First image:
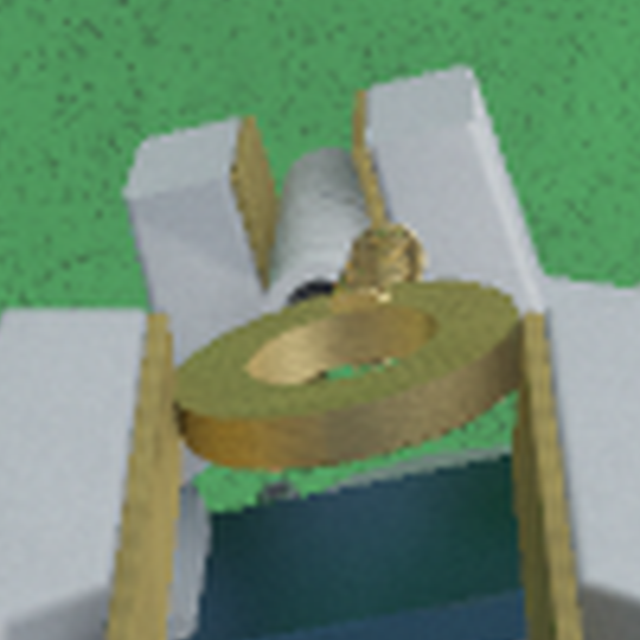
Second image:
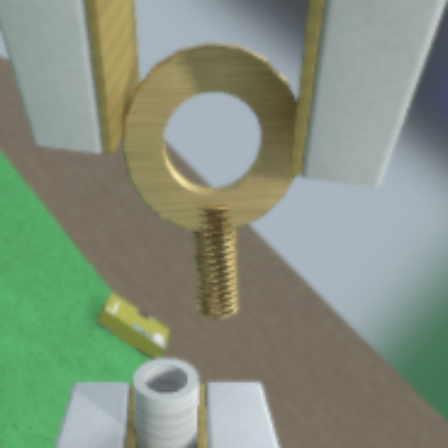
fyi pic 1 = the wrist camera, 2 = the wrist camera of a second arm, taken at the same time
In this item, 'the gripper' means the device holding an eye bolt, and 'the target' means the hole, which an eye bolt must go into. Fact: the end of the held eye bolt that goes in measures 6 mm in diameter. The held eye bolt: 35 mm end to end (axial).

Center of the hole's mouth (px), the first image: x=321, y=313
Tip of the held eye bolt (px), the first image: x=388, y=257
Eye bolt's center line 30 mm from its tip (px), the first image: x=336, y=407
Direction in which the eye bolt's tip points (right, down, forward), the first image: [0.14, -0.31, 0.94]
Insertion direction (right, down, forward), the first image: [0.04, -0.45, 0.89]
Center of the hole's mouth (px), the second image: x=165, y=378
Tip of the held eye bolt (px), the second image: x=217, y=310
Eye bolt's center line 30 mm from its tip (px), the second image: x=210, y=90
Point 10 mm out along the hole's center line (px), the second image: x=165, y=322
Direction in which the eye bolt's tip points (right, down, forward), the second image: [0.06, 0.86, 0.50]
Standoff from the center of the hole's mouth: 7.0 mm
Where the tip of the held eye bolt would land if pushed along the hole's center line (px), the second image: x=215, y=348
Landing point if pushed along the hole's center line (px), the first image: x=389, y=218

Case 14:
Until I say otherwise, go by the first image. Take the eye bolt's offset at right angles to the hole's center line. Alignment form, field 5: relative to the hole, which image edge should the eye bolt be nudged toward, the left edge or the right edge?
Left edge

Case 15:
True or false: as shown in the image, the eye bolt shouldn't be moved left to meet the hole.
False

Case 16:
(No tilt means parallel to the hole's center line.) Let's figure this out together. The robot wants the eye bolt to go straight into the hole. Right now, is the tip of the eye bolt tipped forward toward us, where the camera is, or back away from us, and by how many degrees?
Back away from us, 9 degrees.

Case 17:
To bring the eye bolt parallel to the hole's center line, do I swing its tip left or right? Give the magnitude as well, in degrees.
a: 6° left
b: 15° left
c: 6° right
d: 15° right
a

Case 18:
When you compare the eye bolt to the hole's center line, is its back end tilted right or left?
Left

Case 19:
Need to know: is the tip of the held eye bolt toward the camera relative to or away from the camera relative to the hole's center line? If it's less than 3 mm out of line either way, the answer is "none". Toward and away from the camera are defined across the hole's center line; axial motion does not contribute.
Toward

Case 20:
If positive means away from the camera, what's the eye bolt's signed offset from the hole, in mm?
-9.0 mm
